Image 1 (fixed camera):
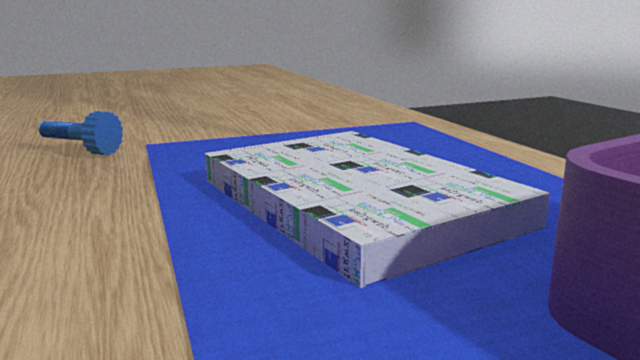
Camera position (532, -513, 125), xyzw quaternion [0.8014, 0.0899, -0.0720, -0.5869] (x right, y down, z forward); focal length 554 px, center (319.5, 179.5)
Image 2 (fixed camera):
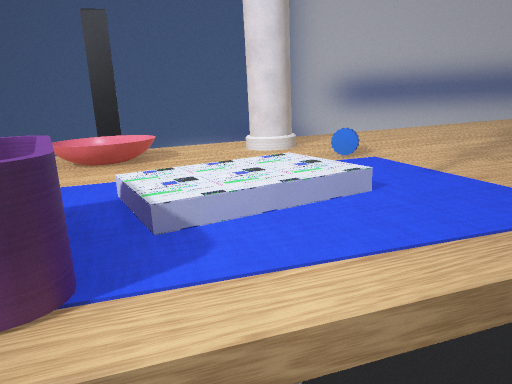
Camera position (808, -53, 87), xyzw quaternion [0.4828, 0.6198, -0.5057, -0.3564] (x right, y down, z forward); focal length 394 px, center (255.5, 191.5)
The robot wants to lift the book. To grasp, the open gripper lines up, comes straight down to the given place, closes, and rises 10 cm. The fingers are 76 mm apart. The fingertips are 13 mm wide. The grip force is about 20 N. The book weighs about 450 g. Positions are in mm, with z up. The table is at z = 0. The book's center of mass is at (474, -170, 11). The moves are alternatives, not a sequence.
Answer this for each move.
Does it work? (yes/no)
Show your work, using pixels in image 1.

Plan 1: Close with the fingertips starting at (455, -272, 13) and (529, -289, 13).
Open fingertips: (282, 243) and (433, 273)
Their height above the table: 13 mm
Way in: clear.
The fingers overlap it by 9 mm from their tips.
They meet a corner or a slope.
That's too steep for friction to hold.
Answer: no

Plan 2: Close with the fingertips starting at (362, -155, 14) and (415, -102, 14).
Open fingertips: (205, 166) and (296, 151)
Their height above the table: 14 mm
Way in: a finger hits the book at (293, 140).
Answer: no
